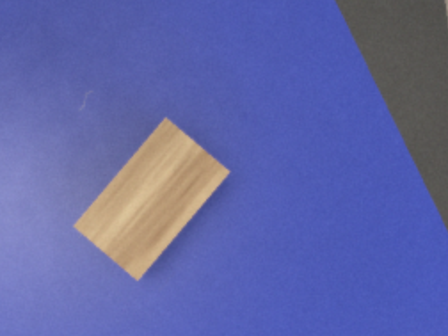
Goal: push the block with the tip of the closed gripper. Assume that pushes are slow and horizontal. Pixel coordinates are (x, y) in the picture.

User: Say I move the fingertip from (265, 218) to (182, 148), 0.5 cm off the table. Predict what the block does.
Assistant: It slides, and turns counterclockwise by about 45° (seen from above).
